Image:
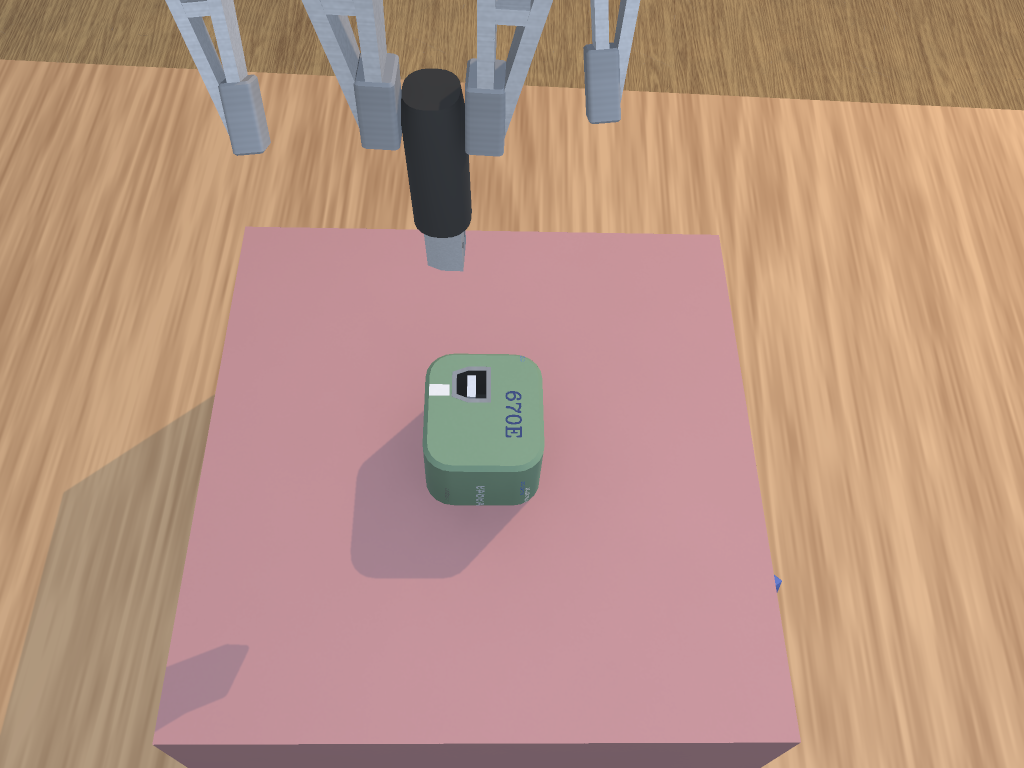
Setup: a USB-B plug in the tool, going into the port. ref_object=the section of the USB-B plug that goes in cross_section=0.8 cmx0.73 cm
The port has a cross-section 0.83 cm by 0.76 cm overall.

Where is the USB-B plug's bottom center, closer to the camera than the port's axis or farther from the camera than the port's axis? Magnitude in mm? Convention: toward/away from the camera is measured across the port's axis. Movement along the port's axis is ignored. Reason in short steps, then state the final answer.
Bottom at x=446, y=255, port at x=471, y=384
Gap along the axis ≈ 54.1 mm
Pushed straight in, it lands at x=451, y=391
Its miss has a component of 7.0 px closer to the camera
Scale that way ≈ 3.38 px/mm
Offset = 7.0 / 3.38 = 2.1 mm
Final answer: 2.1 mm closer
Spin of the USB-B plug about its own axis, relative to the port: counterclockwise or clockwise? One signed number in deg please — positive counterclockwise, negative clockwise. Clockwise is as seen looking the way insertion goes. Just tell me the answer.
-3
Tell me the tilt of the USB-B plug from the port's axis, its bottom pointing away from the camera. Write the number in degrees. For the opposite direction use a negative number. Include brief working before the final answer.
If it were straight, the USB-B plug would be seen about 39° from end-on
It's seen about 39° from end-on
Its back end leans 39 - 39 = 0°
Final answer: 0
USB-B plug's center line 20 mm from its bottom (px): x=440, y=187
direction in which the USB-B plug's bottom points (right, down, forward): [0.00, 0.51, 0.86]
